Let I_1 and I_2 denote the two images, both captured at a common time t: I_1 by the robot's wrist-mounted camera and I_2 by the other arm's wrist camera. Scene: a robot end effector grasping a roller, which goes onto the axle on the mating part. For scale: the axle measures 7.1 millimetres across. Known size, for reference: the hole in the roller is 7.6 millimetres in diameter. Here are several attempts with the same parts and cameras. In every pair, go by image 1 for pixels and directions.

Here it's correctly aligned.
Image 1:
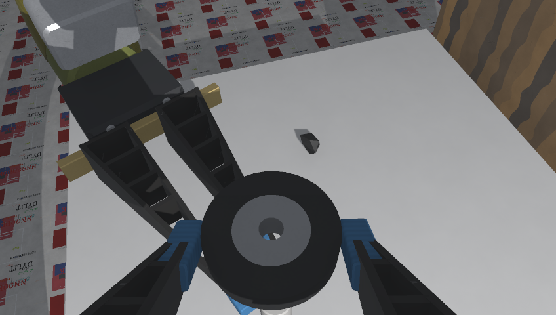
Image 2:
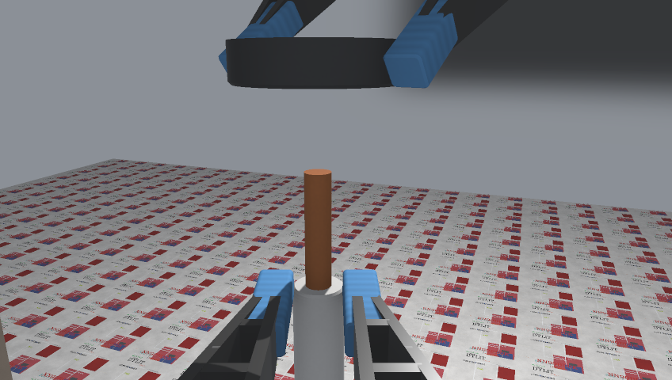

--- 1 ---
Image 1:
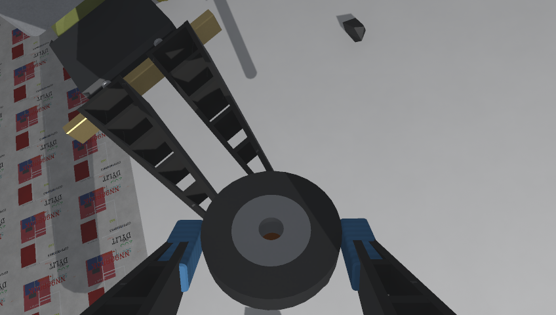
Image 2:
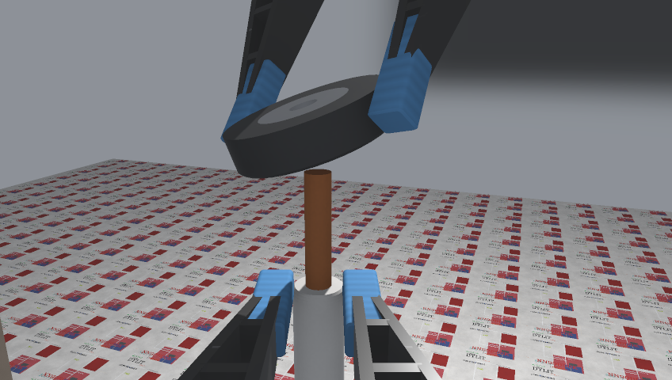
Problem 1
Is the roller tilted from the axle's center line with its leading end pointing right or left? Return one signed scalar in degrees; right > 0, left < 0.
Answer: -11
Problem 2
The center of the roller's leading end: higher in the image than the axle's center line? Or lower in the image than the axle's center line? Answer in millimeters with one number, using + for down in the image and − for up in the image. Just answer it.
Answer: +1.9
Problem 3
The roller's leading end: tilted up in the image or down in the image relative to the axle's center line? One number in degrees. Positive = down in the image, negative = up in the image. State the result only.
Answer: +16
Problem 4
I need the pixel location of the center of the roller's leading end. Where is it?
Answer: (272, 243)
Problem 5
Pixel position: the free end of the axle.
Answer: (271, 241)
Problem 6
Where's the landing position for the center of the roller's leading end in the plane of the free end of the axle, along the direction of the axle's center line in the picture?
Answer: (276, 246)

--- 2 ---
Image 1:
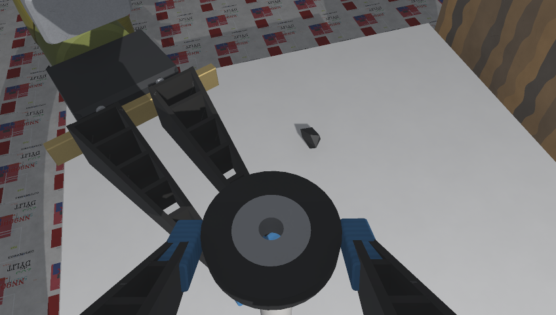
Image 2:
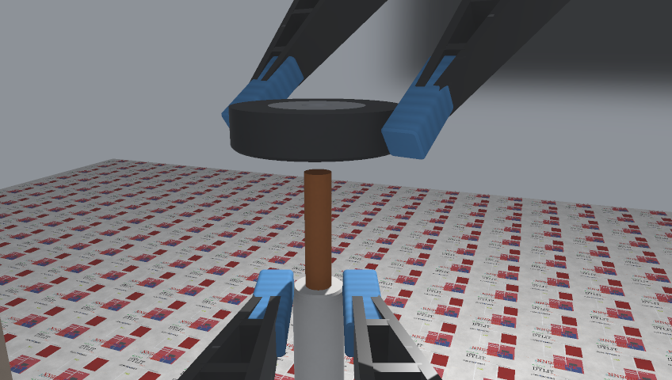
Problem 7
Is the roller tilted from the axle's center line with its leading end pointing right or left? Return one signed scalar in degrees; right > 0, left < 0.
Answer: 0
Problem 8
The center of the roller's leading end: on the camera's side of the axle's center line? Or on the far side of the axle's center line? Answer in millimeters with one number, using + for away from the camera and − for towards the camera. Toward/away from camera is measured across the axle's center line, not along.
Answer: +0.1
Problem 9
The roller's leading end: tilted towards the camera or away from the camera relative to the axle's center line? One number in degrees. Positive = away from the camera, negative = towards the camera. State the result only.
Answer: 0
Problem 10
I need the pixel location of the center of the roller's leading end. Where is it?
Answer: (272, 243)
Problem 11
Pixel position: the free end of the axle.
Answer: (272, 252)
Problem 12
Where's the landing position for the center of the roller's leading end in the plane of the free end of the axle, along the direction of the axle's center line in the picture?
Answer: (272, 252)

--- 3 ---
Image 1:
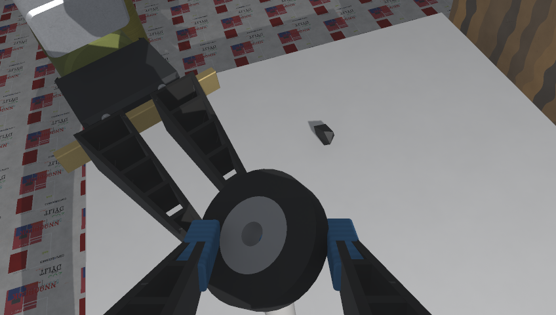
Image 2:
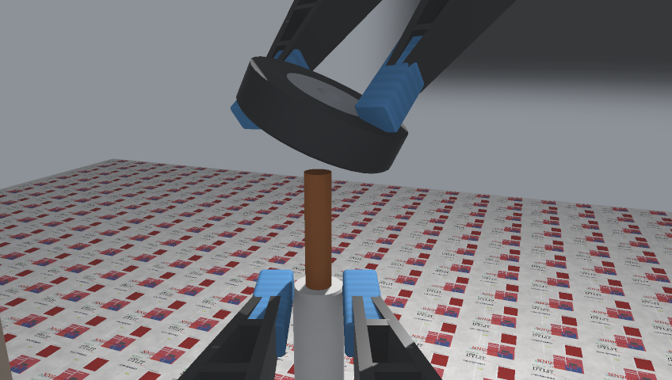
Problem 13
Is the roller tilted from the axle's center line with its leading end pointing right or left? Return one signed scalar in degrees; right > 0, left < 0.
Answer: +26
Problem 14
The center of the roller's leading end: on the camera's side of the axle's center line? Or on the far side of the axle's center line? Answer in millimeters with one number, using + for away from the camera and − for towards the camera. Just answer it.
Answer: -2.4
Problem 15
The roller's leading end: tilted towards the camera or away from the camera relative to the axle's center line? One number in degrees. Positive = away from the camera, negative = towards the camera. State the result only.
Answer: +3
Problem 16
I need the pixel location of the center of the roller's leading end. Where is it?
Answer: (268, 242)
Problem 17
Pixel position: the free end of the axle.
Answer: (264, 249)
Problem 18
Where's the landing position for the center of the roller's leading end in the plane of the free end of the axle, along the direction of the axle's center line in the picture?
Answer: (271, 255)

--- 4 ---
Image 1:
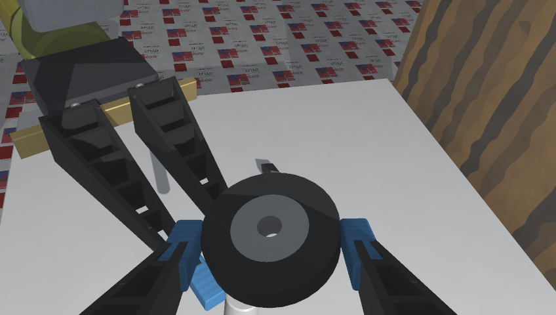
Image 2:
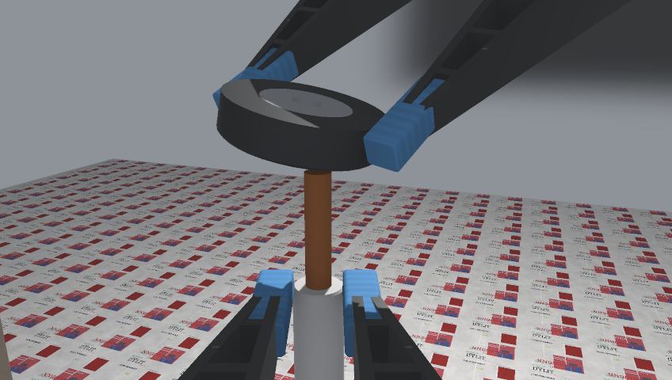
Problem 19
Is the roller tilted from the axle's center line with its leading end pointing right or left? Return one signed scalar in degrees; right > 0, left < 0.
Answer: +14
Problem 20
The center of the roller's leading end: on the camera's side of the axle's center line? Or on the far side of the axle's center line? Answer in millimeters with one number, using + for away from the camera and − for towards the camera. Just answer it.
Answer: -0.2
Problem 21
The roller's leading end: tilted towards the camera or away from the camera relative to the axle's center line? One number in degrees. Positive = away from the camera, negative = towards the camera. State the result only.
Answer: +2
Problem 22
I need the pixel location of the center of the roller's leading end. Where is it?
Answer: (273, 243)
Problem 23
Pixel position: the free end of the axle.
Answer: (250, 251)
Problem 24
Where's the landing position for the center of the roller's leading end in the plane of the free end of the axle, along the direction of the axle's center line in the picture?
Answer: (271, 255)
